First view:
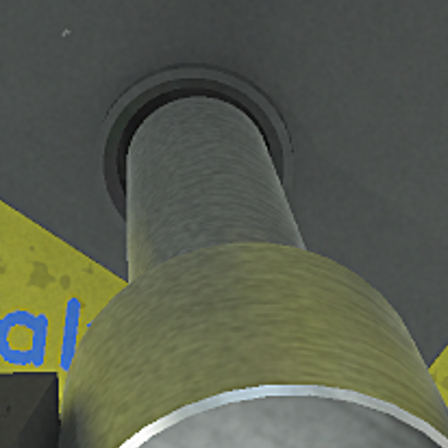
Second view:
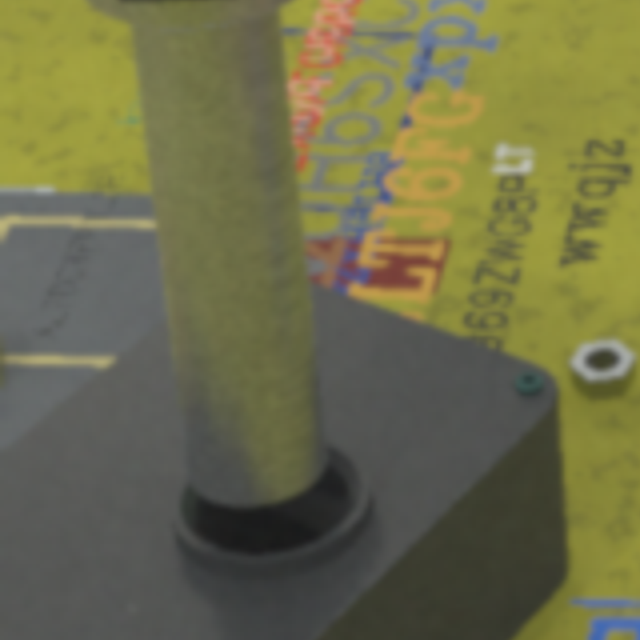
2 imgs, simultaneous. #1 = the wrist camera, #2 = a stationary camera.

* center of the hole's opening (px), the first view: (193, 166)
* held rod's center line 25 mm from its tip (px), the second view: (241, 320)

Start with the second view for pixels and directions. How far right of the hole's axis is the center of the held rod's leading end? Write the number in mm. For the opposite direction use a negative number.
-1.3

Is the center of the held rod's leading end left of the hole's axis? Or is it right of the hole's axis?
left
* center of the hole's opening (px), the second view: (271, 495)

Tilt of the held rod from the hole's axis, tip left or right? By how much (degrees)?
left, 0.6 degrees
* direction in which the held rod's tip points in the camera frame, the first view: [-0.09, -0.32, 0.94]
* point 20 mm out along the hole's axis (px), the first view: (186, 208)
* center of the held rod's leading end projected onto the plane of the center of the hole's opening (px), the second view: (261, 492)

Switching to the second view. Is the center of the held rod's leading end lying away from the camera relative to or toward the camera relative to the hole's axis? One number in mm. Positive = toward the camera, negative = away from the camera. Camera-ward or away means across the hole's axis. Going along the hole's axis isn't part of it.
-1.0
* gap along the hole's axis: 5.2 mm
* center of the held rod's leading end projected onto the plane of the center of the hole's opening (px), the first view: (199, 156)
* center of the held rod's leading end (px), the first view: (197, 166)
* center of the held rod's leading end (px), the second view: (257, 465)

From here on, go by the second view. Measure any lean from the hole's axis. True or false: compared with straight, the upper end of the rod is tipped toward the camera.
False

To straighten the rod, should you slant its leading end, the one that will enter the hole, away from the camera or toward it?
away

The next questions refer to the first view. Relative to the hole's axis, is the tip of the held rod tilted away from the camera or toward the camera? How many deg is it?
away, 1.1 degrees

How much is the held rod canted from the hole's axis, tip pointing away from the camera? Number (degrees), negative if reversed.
1.1
